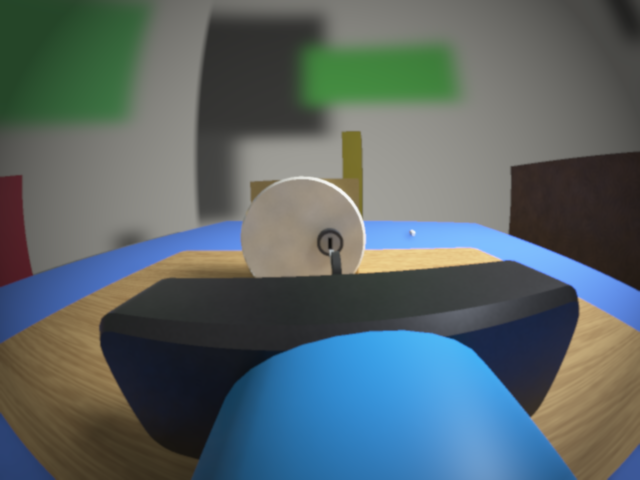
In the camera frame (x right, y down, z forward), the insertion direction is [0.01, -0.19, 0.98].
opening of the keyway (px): (330, 243)
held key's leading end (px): (331, 255)
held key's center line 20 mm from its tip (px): (333, 263)
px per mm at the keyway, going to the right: 1.4
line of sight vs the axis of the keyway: 11.8°

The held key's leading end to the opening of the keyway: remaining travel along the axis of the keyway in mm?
Unclear from nearly end-on: roughly 17 to 36 mm. A side view would settle it.
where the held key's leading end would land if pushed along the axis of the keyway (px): (330, 247)

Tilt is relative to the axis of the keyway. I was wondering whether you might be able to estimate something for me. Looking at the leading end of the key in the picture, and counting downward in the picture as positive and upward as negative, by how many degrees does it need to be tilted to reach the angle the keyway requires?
-1.9°

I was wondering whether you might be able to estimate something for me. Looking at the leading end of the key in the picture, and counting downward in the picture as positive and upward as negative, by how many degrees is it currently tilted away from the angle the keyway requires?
+1.9°

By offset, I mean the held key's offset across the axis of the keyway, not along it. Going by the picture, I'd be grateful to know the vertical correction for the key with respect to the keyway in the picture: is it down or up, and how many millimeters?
Up, 3 mm

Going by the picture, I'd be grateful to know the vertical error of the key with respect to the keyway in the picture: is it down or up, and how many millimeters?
Down, 3 mm
